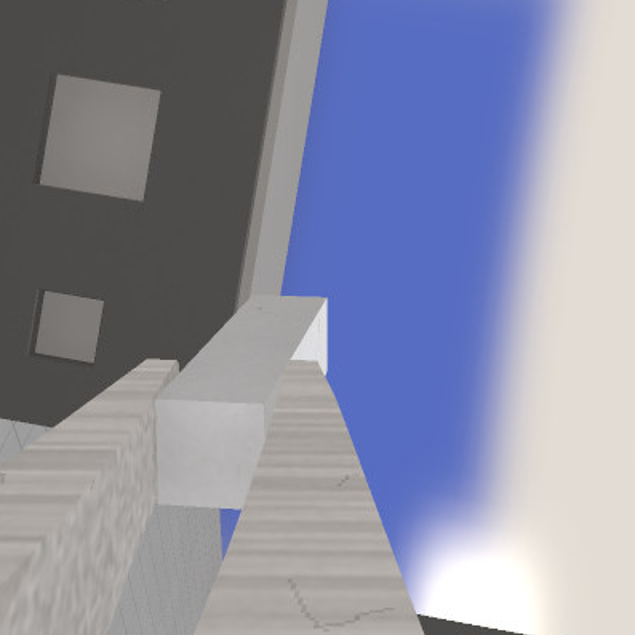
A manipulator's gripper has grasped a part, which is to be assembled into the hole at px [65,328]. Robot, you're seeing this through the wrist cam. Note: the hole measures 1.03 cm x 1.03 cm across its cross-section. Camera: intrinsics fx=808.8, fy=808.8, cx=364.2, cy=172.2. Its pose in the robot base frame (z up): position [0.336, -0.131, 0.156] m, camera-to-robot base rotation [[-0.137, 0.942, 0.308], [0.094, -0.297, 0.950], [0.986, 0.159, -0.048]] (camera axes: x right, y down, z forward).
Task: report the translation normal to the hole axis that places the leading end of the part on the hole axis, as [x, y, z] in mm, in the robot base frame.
[10.0, -3.3, -37.3]
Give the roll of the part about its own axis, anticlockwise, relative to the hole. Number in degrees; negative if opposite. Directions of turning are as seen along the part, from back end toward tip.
8.4
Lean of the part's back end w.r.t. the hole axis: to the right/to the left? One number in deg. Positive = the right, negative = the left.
-3.8
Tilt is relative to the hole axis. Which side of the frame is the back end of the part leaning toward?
Left
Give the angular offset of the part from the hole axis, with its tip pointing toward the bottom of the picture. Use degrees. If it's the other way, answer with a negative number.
-7.3
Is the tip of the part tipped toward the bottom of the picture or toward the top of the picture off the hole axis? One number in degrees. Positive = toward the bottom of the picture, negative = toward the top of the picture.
-7.3
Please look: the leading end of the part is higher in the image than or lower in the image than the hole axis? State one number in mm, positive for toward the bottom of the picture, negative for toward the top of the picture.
-4
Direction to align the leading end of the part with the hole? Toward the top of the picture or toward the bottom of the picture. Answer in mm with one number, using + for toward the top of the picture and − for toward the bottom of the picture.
-4
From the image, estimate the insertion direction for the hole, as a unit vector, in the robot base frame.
[0.31, 0.95, 0.00]
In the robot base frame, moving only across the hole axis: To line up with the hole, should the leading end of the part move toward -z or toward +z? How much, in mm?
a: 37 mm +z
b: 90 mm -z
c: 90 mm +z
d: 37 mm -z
d
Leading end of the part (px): [290, 332]
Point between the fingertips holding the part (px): [234, 397]
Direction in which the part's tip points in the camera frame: [0.11, -0.12, 0.99]
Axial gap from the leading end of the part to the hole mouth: 26 mm
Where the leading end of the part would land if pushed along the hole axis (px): [313, 301]
